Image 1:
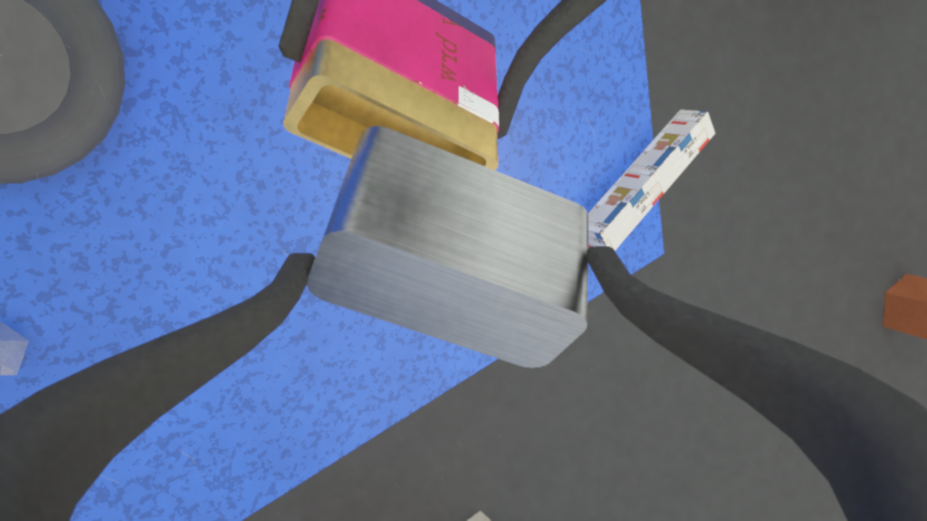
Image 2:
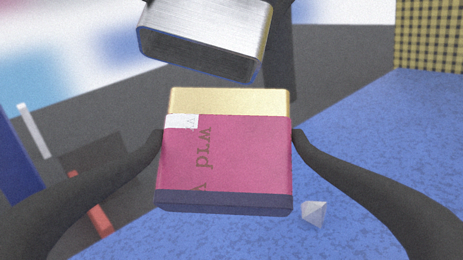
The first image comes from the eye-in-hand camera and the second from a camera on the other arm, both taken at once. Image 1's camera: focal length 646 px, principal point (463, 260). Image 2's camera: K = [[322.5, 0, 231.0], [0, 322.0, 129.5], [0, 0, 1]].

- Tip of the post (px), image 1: (394, 145)
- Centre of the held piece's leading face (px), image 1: (465, 201)
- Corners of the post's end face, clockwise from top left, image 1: (315, 70), (503, 162), (457, 204), (279, 127)
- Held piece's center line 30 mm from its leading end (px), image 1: (448, 293)
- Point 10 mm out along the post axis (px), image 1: (392, 173)
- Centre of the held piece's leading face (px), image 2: (198, 58)
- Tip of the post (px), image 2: (230, 99)
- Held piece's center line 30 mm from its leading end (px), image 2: (212, 11)
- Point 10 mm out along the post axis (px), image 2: (231, 82)
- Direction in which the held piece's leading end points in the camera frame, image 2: [-0.22, 0.91, -0.36]
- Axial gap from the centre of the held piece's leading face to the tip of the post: 18.1 mm
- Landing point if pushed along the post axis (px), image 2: (194, 89)
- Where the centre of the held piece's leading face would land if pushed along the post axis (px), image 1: (465, 150)
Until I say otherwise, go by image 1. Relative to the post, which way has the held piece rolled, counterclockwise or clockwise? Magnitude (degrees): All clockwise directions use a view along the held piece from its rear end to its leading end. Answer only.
Counterclockwise, 13°
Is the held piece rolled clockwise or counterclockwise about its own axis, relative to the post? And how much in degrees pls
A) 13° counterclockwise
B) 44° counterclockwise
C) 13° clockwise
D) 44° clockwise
A
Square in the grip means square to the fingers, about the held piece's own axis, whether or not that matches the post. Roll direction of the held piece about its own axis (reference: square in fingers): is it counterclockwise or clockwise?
Clockwise
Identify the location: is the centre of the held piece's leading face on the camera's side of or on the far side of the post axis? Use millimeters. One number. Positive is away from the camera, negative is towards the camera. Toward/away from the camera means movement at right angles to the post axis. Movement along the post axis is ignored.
0.3
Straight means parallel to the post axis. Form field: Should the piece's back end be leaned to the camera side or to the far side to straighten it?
The back end should be leaned 5° to the far side.
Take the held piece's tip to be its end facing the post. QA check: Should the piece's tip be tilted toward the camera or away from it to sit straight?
The tip should be tilted 5° toward the camera.
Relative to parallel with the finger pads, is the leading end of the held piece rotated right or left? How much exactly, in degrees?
Right, 9°
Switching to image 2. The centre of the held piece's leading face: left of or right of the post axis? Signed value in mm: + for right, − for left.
-18.0
